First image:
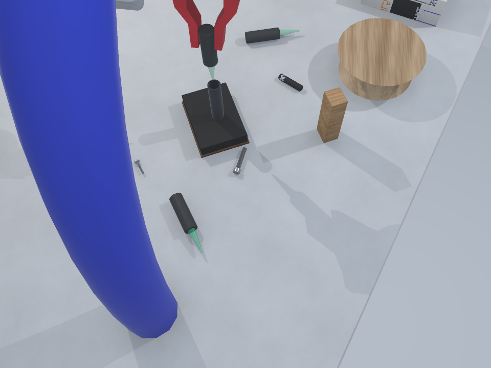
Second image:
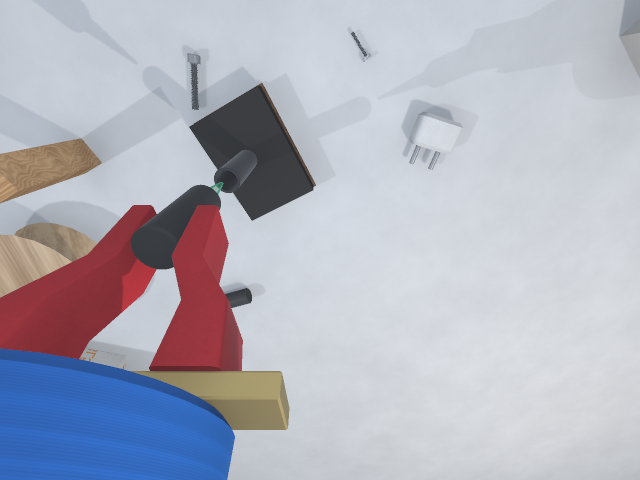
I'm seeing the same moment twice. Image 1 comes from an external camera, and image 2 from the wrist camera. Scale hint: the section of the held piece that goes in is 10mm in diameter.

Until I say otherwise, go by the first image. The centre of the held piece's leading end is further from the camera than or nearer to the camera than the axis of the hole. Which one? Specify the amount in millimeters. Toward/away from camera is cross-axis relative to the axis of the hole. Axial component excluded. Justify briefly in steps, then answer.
The first image: tip at [213, 79], hole at [213, 84]
The second image: tip at [221, 183], hole at [226, 180]
Let g be the gap along the axis, d the offset away from the first image's camera, and s the offset to the right in the first image
s ≈ -0.4 mm
In the first image it looks 5.9 mm out along the axis: 0.62 g + 0.78 d = 5.9
In the second image it looks -1.1 mm across the axis (right is positive): 0.89 d - 0.45 s = -1.1
Solving: g = 11.3 mm, d = -1.4 mm
Answer: 1.4 mm nearer
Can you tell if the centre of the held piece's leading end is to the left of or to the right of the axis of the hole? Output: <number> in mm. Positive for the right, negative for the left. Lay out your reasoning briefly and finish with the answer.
Tip at [213, 79], hole at [213, 84]
Gap along the axis ≈ 11.4 mm
Pushed straight in, it lands at [213, 85]
Its miss has a component of 0.3 px to the left
Scale that way ≈ 0.81 px/mm
Offset = 0.3 / 0.81 = 0.4 mm
Answer: -0.4
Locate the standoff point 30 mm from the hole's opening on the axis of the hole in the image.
[211, 68]
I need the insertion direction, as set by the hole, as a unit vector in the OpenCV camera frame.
[0.02, 0.44, 0.90]
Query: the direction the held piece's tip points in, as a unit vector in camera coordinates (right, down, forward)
[0.03, 0.45, 0.89]
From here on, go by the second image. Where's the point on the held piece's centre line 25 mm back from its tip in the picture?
[208, 196]
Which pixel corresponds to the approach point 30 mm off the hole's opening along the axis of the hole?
[212, 195]
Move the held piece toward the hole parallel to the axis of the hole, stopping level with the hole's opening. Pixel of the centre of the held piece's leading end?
[226, 178]
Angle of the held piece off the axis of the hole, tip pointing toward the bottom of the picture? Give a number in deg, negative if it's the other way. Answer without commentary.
0
